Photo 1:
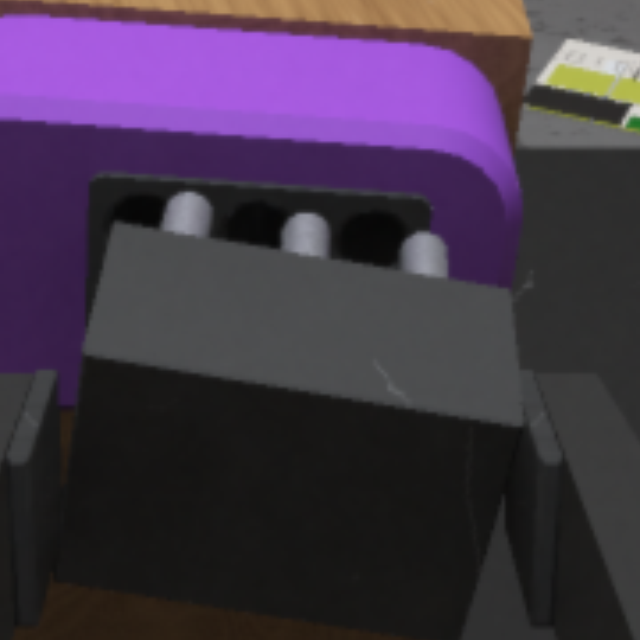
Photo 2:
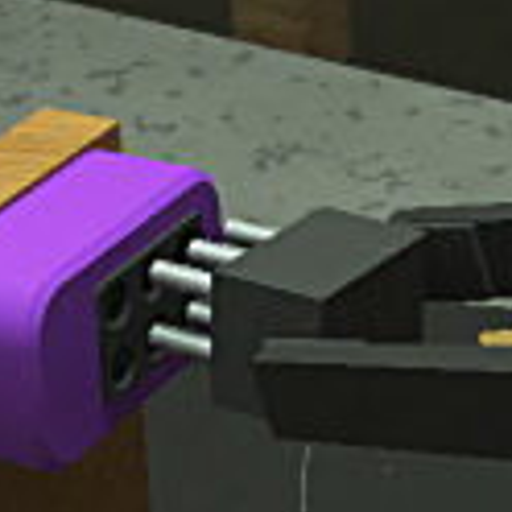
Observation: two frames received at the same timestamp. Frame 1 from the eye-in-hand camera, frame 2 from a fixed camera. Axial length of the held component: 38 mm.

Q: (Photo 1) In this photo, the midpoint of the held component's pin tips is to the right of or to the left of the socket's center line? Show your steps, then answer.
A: Leading end at [296, 283], socket at [254, 287]
Gap along the axis ≈ 5.8 mm
Pushed straight in, it lands at [296, 256]
Its miss has a component of 41.9 px to the right
Scale that way ≈ 9.47 px/mm
Offset = 41.9 / 9.47 = 4.4 mm
So: Right
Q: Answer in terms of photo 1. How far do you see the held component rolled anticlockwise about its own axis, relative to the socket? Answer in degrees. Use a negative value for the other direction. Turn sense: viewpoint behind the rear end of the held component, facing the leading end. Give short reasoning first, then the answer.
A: Across its leading end, its midline runs from [164, 261] to [427, 305]
Matched to the socket, that would run from [163, 272] to [429, 295]
So it's rolled about 5° clockwise
So: -5
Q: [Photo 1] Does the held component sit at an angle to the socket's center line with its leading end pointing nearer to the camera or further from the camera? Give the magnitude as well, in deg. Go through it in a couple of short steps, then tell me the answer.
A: Leading end at [296, 283]
30 mm back along its center line: [283, 454]
If it were straight, that would be at [298, 446]
The difference has a component of 8.3 px further from the camera
At about 9.32 px/mm, that's 8.3 / 9.32 = 0.9 mm
Its rear end leans asin(0.9 / 30) = 2° that way, so its leading end points nearer to the camera
So: 2 degrees nearer
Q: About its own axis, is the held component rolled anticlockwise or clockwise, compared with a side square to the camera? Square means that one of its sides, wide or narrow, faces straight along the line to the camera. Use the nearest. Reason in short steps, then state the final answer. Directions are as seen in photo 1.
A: Across its leading end, its midline runs from [164, 261] to [427, 305]
Square to the camera, that would run from [163, 273] to [429, 293]
So it's rolled about 6° clockwise
So: Clockwise
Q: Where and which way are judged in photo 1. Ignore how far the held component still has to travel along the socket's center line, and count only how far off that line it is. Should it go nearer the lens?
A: No
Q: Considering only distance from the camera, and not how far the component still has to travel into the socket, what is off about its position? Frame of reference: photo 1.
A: It is too close to the camera
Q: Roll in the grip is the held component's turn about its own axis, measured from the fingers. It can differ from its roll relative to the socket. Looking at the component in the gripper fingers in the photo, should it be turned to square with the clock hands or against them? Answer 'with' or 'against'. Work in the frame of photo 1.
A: against
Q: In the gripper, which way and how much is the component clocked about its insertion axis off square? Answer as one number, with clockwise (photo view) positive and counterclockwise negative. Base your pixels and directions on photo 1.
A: 10°
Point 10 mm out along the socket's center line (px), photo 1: [252, 335]
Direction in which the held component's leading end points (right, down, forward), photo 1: [0.04, -0.56, 0.83]
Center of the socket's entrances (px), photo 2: [156, 306]
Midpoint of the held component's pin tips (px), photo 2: [194, 282]
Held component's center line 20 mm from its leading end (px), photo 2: [287, 308]
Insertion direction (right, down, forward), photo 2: [-0.86, -0.10, 0.50]
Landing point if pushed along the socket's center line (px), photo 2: [166, 277]
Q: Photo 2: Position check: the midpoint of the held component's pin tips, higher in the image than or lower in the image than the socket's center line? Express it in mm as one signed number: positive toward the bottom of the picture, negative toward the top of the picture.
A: -5.6
